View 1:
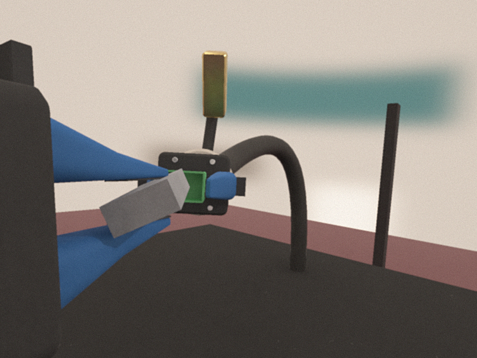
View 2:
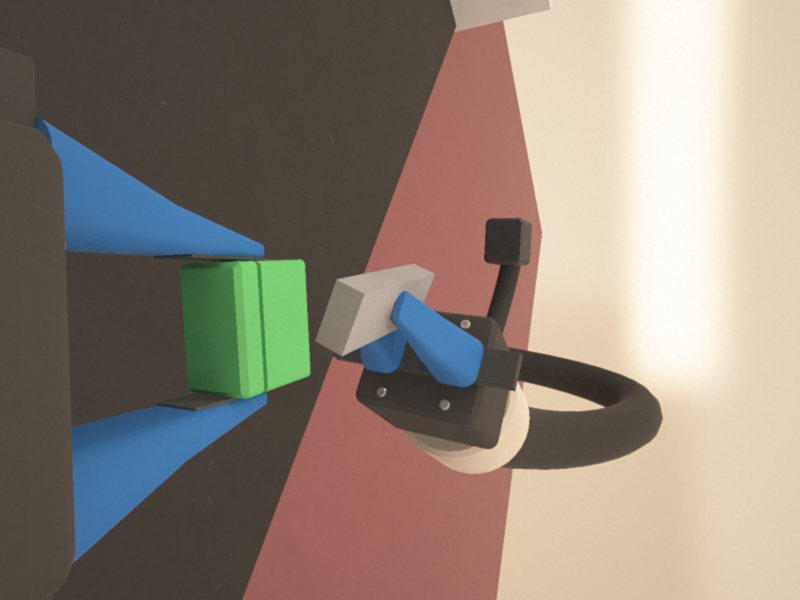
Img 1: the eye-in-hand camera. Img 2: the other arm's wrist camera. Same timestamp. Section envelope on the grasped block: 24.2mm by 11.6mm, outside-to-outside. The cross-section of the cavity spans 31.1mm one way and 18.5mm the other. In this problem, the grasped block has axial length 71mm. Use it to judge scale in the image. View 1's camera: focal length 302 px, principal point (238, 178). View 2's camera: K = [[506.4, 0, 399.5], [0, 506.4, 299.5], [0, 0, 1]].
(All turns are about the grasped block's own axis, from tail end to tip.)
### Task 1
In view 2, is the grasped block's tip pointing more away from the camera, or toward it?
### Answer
toward
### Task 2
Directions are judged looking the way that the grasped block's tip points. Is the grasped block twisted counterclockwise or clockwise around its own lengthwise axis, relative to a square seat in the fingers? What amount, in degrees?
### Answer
counterclockwise, 21 degrees
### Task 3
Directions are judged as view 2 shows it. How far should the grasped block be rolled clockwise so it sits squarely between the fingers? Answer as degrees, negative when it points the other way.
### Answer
-21
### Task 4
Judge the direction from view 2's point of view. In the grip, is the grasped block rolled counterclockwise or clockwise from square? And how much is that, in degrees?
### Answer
clockwise, 21 degrees
